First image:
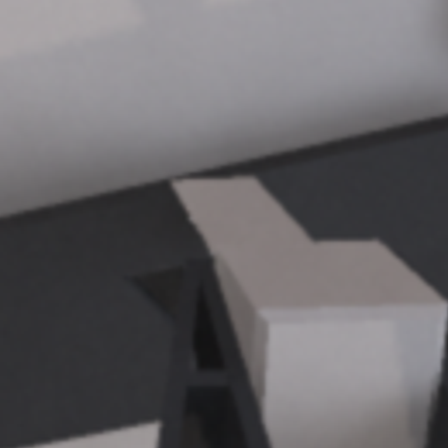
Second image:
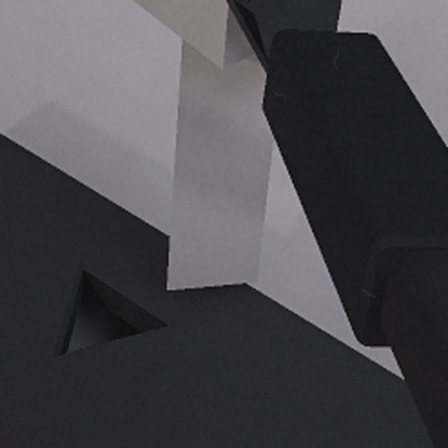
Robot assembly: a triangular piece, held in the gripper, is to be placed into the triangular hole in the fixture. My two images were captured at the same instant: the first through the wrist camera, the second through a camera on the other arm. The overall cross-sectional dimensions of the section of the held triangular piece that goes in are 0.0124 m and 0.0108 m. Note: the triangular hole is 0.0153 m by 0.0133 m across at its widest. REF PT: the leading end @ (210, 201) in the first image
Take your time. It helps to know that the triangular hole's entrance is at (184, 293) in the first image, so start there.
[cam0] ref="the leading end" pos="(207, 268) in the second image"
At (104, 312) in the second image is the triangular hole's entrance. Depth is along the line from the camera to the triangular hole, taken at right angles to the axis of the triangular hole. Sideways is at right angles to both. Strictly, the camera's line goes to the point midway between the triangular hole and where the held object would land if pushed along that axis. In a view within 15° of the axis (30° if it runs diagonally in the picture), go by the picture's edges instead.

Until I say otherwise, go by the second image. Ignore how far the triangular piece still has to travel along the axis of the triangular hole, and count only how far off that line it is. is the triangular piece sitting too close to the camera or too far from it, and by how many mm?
too far from the camera, 7.7 mm
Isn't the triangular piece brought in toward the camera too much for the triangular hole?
No
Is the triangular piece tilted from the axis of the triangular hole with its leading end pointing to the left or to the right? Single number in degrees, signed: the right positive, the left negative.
0
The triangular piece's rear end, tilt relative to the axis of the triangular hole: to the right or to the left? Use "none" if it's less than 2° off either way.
none
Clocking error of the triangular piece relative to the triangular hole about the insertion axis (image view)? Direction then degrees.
CW 12 deg
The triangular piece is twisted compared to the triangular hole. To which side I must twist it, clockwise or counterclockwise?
Counterclockwise
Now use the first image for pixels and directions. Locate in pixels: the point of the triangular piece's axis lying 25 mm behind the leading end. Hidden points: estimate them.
(248, 256)
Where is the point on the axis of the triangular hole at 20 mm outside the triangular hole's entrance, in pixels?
(208, 346)
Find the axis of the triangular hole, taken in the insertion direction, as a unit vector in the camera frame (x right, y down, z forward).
[0.03, -0.35, 0.94]
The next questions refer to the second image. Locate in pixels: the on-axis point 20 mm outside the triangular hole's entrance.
(106, 204)
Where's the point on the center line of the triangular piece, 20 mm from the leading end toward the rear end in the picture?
(216, 160)
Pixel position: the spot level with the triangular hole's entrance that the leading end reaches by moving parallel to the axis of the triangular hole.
(206, 275)
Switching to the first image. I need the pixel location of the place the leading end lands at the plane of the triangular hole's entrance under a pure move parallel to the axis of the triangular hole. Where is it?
(208, 199)
